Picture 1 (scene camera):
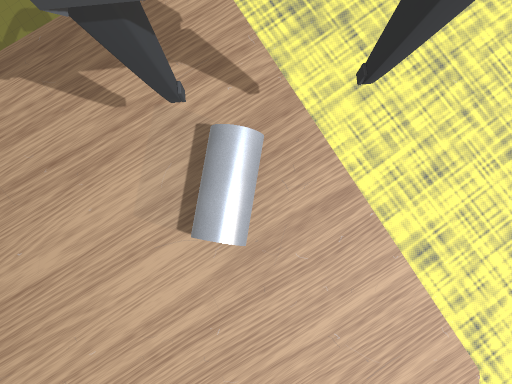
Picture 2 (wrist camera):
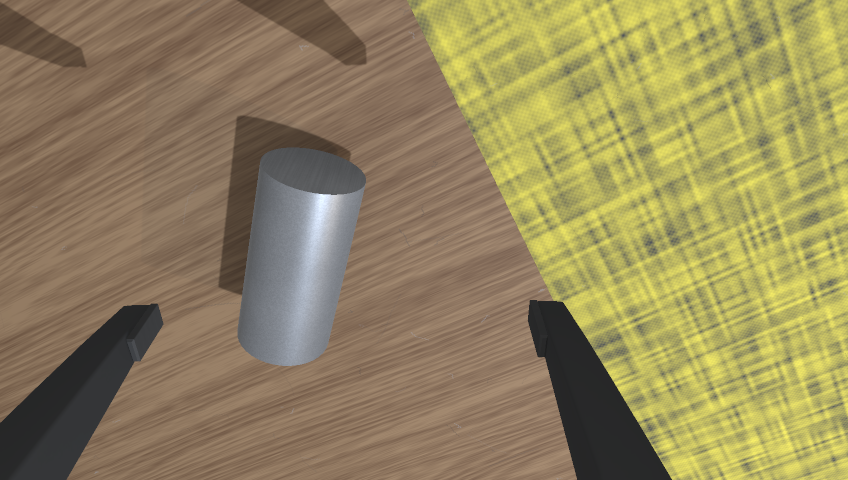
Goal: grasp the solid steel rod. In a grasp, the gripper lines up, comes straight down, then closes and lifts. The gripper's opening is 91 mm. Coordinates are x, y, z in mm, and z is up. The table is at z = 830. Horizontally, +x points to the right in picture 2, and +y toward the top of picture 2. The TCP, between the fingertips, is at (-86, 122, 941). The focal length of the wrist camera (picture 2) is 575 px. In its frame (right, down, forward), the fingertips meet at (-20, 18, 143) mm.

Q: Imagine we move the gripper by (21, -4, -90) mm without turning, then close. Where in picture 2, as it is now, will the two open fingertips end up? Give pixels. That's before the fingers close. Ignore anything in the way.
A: (307, 182) and (541, 180)

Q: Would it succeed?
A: No

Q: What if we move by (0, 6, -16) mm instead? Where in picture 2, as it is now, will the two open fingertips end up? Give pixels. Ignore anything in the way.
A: (180, 259) and (520, 255)

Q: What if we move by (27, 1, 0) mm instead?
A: (270, 307) and (638, 304)

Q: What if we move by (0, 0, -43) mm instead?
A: (215, 230) and (505, 227)

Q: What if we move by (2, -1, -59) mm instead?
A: (234, 211) and (503, 208)

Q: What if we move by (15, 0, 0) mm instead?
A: (223, 313) and (590, 310)

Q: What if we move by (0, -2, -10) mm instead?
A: (177, 298) and (521, 294)

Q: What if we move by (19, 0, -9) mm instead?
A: (249, 291) and (596, 288)

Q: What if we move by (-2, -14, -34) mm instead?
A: (209, 282) and (501, 280)
